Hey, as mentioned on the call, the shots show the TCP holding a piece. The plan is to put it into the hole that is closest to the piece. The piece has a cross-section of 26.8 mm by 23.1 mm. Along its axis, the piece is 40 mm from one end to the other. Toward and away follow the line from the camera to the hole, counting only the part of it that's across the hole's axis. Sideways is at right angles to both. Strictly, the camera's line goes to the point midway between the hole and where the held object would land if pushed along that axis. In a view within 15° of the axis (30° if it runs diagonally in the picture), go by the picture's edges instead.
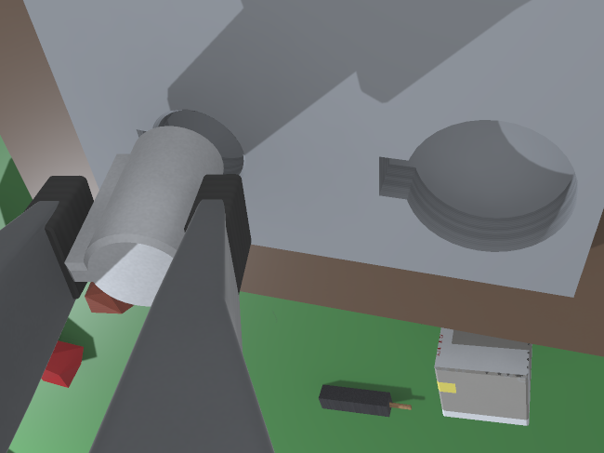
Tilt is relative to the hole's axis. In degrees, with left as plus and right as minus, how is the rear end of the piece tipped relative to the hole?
-10°
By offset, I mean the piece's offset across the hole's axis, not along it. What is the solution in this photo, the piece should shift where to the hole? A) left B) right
B
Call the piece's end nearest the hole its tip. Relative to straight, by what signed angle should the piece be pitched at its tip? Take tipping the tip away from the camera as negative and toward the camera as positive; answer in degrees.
+8°
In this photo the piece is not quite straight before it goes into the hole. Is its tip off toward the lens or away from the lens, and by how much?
Away from the lens, 8°
